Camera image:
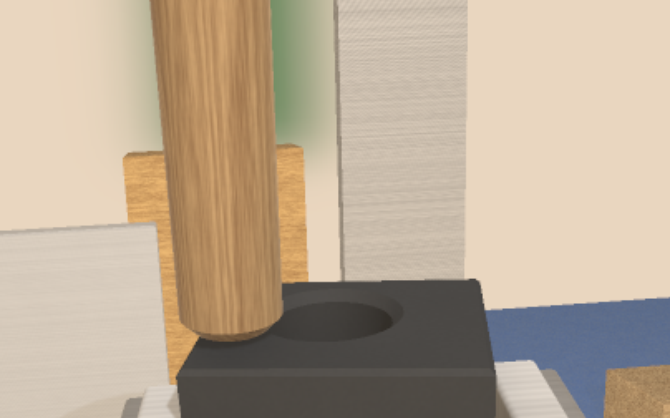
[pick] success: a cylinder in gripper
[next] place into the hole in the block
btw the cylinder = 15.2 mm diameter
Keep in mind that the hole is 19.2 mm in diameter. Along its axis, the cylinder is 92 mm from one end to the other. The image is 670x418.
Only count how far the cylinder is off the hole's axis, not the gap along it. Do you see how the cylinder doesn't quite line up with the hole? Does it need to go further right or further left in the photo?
It needs to go further right.

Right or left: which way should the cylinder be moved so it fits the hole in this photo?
right

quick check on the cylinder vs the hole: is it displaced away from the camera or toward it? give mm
toward the camera, 6.5 mm

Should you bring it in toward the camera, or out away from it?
Out away from it

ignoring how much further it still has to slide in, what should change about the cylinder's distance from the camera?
make it farther

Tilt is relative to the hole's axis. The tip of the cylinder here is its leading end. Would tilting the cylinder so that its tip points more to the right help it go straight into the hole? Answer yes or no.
yes
